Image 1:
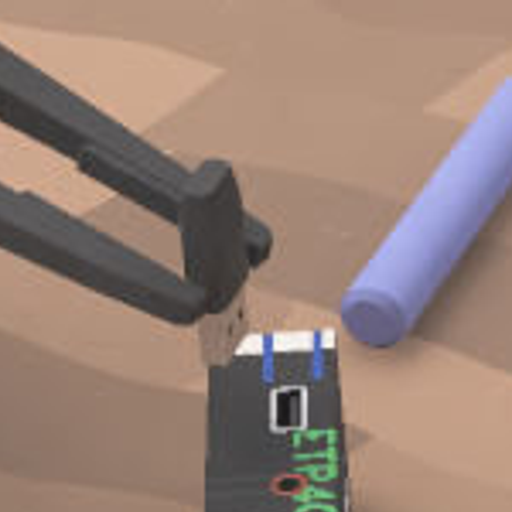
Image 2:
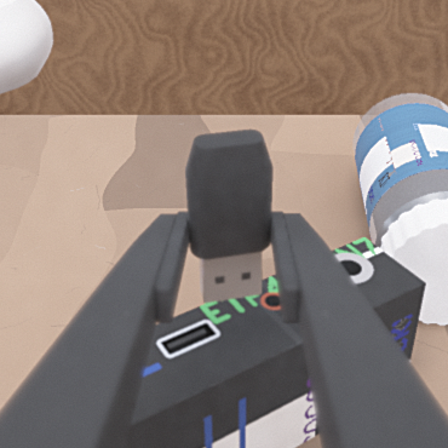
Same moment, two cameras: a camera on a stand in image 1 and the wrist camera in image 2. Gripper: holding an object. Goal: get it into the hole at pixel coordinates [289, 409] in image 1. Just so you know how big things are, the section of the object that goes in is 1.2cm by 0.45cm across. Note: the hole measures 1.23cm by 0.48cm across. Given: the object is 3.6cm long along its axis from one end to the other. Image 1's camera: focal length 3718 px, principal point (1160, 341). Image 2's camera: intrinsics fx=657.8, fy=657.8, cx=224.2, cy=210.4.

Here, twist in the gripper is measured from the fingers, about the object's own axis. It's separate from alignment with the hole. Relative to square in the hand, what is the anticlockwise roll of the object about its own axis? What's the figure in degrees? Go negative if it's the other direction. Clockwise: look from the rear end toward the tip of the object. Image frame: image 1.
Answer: 13
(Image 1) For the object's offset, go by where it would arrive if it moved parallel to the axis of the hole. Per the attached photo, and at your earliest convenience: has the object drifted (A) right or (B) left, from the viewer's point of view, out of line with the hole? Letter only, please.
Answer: B
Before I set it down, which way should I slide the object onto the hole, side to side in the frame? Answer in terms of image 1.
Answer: Right
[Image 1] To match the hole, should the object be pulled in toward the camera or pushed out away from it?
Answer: Pushed out
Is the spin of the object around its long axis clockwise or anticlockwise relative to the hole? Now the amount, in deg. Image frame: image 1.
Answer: Clockwise, 19 deg
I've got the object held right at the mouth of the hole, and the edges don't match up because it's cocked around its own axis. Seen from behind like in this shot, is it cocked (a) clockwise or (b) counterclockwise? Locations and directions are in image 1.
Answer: a
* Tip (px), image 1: (226, 347)
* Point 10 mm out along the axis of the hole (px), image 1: (284, 363)
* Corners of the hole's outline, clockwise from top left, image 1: (275, 391), (302, 389), (302, 427), (275, 429)
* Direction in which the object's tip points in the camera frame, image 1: [-0.04, 0.83, 0.56]
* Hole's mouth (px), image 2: (188, 338)
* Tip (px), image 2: (230, 292)
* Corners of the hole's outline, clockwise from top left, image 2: (159, 342), (206, 321), (217, 334), (169, 355)
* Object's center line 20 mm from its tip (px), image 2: (229, 212)
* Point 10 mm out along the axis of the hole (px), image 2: (186, 305)
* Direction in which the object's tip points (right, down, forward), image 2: [0.02, 0.83, 0.56]
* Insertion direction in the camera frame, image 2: [0.02, 0.83, 0.56]
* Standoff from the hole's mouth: 18.1 mm
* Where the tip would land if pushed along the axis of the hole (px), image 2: (231, 354)
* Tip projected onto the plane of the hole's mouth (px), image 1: (235, 430)
